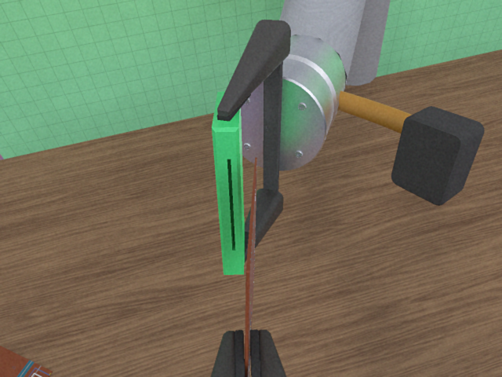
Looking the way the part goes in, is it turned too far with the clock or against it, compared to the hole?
With it
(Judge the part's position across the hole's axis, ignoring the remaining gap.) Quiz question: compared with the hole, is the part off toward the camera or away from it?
Toward it
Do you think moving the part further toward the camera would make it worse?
Yes
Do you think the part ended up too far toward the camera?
Yes
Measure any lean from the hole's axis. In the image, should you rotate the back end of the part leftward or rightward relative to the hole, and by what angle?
Rightward, 3°
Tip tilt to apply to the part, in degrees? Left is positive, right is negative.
+3°
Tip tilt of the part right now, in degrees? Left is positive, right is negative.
-3°
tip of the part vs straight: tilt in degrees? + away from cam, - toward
+14°
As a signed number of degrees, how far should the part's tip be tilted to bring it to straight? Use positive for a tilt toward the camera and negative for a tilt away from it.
+14°
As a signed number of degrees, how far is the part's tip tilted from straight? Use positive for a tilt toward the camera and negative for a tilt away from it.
-14°
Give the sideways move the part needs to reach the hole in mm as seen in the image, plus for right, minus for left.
-10.7 mm
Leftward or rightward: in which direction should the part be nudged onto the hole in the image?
Leftward
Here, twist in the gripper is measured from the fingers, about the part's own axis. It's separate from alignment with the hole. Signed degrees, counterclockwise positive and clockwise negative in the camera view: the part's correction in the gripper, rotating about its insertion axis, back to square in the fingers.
2°
